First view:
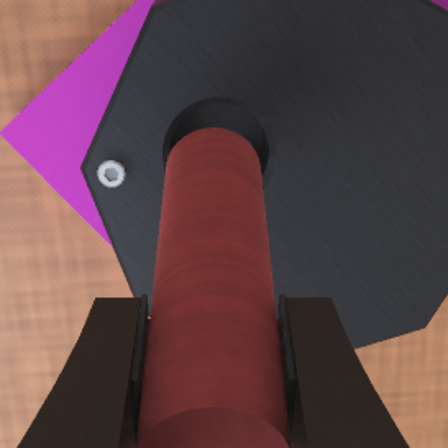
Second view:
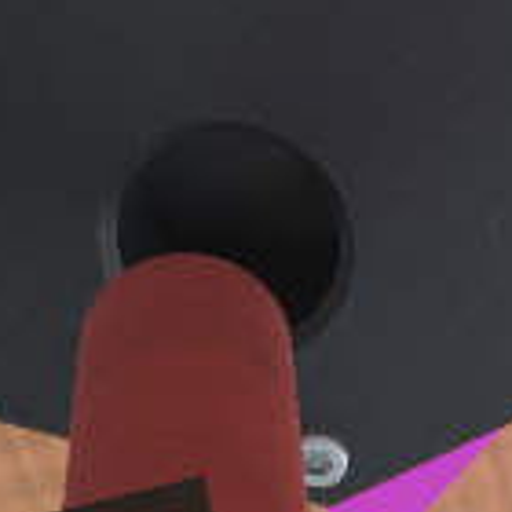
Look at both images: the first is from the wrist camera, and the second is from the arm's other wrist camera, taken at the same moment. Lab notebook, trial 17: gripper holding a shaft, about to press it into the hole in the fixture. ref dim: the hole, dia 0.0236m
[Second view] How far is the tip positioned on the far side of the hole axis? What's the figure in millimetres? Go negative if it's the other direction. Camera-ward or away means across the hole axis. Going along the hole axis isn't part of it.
+2

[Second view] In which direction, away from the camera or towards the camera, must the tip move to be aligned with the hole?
towards

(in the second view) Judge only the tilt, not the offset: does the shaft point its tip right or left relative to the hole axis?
left

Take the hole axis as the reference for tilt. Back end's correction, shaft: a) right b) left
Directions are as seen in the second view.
b

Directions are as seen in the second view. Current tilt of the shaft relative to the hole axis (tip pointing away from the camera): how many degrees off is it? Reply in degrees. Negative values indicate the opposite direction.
+5
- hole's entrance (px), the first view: (219, 154)
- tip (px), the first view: (213, 172)
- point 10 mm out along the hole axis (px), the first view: (220, 165)
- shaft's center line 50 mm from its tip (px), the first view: (213, 307)
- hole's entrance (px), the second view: (224, 248)
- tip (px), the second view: (185, 353)
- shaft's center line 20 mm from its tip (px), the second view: (185, 454)
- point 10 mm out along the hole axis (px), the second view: (207, 290)
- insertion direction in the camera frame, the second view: [0.19, -0.59, 0.78]
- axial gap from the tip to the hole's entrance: 19 mm
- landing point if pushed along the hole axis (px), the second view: (219, 266)
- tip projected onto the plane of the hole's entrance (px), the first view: (211, 150)

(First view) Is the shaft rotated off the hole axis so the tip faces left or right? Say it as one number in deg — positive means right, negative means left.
+1
